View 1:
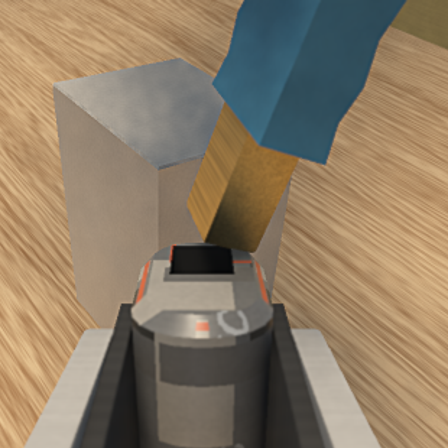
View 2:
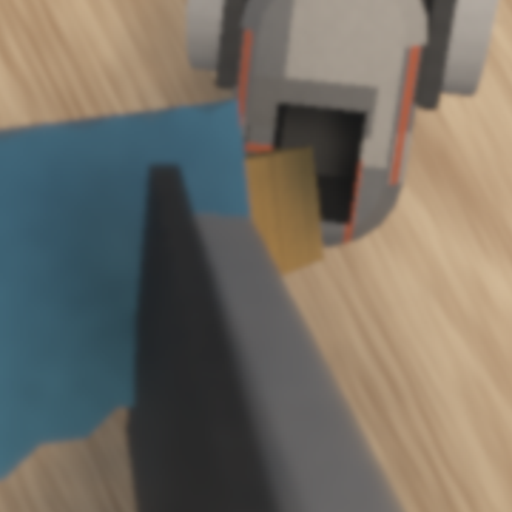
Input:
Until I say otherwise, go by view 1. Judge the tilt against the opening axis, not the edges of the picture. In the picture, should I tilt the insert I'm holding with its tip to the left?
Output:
No
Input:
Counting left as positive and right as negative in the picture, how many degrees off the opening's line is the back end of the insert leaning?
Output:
-21°
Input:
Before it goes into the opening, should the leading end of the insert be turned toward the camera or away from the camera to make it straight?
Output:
toward
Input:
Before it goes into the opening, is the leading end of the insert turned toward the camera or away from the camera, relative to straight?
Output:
away
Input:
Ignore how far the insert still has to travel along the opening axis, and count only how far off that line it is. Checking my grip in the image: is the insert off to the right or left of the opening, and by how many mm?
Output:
Right, 2 mm
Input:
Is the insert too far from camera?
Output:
Yes
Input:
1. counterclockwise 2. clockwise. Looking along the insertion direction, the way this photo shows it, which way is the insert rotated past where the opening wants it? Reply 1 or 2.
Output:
1
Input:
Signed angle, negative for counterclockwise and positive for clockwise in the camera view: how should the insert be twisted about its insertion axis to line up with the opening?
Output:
16°
